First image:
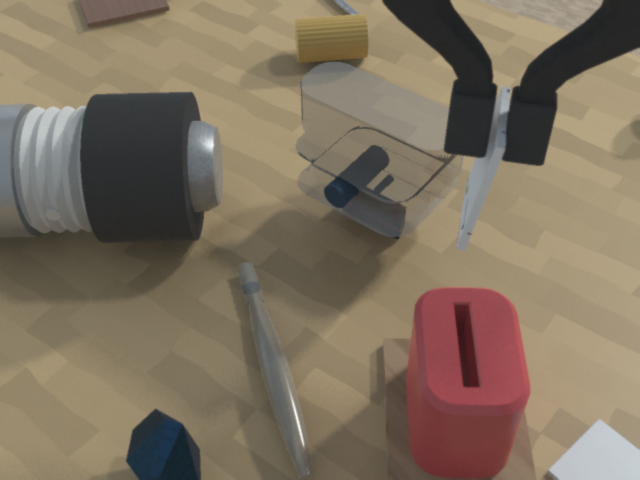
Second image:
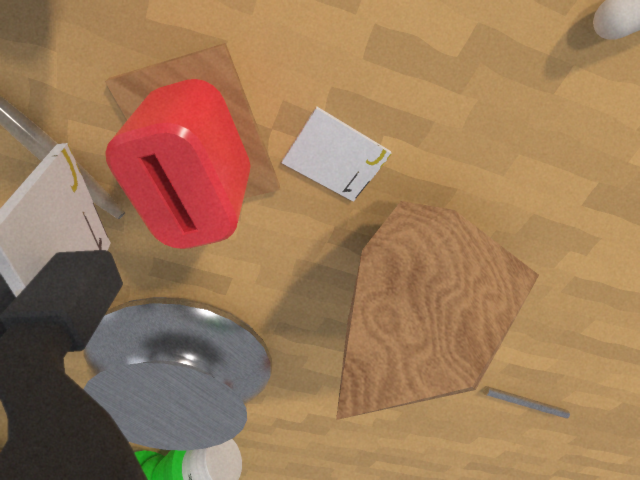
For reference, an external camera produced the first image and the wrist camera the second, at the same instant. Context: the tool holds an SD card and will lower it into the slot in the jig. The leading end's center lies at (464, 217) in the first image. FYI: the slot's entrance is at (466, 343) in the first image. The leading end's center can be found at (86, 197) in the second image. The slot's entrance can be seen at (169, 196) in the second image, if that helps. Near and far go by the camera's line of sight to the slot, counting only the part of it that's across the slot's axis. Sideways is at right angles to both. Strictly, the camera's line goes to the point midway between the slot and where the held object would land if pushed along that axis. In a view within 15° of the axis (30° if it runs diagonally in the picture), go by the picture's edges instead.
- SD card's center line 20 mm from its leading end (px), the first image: (487, 156)
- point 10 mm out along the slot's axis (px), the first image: (471, 319)
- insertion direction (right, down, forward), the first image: [0.01, 0.68, 0.74]
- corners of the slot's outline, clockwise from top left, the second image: (139, 158), (154, 155), (196, 230), (183, 233)
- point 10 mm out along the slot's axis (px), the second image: (160, 217)
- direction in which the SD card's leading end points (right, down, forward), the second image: [-0.15, -0.57, 0.81]
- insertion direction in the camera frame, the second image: [-0.01, -0.62, 0.78]
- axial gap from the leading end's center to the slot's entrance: 27.3 mm
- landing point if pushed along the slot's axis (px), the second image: (129, 139)
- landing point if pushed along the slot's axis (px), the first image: (453, 286)

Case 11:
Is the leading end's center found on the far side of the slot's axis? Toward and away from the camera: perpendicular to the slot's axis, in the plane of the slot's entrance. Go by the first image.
yes

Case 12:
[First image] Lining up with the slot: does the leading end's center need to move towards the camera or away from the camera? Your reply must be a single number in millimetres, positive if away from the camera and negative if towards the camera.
-17.9

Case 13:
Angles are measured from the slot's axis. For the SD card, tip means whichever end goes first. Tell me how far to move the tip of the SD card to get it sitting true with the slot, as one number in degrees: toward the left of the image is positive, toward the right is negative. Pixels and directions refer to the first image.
-8°

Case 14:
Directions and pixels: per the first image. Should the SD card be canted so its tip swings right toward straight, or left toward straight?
Right

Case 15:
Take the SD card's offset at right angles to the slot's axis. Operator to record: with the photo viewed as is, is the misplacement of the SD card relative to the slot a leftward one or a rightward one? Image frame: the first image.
Leftward

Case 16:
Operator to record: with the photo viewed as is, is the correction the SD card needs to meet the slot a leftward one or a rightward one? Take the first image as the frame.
Rightward

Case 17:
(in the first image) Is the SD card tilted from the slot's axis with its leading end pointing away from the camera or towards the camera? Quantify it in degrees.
3° towards

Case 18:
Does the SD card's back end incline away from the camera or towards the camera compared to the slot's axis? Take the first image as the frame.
away

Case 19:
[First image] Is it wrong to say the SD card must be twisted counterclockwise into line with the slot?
No

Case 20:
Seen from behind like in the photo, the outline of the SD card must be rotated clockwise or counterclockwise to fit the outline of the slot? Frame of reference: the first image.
counterclockwise
